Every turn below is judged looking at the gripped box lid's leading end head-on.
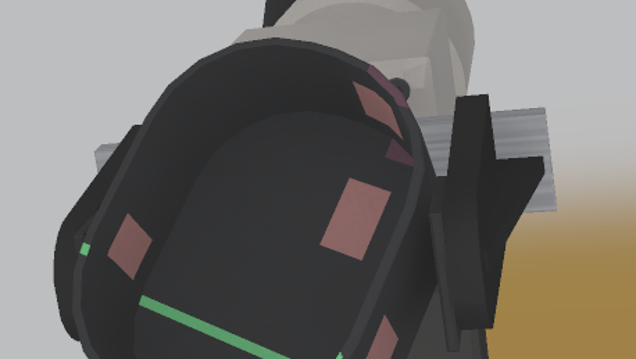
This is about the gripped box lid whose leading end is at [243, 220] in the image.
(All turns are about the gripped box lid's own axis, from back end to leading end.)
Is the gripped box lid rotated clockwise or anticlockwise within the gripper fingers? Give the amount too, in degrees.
24° clockwise
